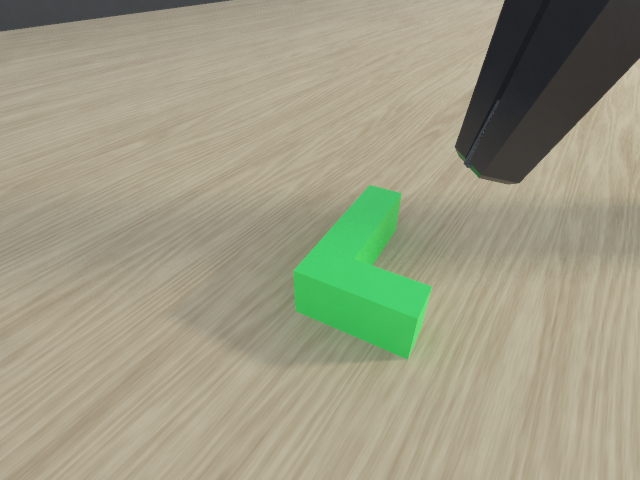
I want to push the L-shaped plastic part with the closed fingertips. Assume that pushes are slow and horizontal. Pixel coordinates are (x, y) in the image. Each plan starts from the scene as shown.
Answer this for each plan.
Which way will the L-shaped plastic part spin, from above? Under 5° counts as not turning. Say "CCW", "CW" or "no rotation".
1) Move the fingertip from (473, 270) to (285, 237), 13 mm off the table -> CCW
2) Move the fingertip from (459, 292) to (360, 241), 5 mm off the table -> CCW
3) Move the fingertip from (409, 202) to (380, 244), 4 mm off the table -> no rotation
